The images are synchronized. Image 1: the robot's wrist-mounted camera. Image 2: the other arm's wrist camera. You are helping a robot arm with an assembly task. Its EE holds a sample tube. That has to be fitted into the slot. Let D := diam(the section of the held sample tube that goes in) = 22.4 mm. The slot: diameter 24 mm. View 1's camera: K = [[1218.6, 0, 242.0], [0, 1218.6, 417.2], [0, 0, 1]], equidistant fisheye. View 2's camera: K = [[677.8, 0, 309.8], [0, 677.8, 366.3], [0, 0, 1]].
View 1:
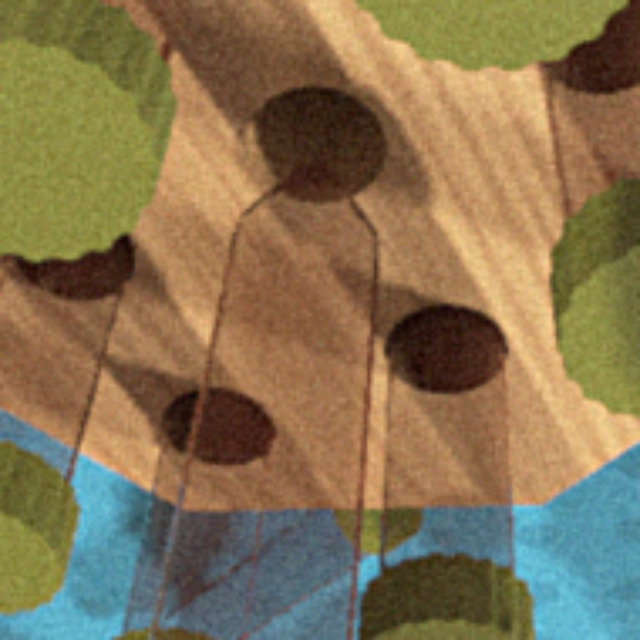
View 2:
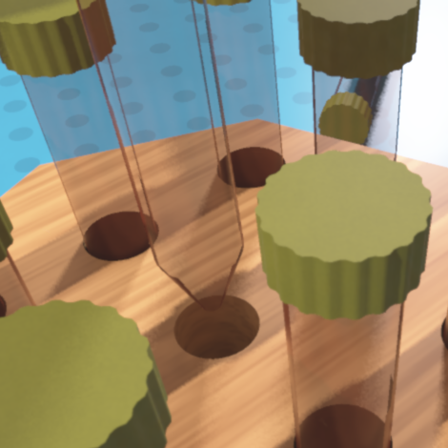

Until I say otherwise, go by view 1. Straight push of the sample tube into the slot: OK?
Yes. It's lined up and straight, so guide it straight in.
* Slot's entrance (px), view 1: (316, 146)
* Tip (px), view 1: (315, 173)
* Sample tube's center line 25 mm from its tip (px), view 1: (302, 268)
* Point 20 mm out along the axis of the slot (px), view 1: (307, 216)
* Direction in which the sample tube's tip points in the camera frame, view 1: [0.12, -0.71, 0.69]
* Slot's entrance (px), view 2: (217, 325)
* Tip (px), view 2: (211, 303)
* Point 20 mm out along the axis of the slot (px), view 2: (205, 273)
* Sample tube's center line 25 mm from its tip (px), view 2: (195, 232)
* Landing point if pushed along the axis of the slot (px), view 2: (216, 324)
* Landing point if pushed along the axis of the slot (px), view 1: (318, 145)
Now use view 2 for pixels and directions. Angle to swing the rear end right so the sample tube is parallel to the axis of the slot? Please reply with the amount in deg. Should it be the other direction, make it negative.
0
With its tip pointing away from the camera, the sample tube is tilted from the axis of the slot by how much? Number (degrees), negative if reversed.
0
